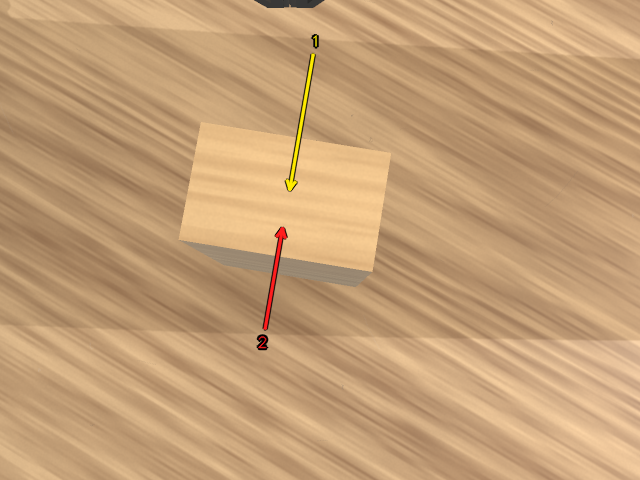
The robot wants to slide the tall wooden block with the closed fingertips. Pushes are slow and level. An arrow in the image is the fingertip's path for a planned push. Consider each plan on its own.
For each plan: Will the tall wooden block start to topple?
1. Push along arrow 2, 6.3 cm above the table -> Yes.
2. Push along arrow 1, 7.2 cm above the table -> Yes.
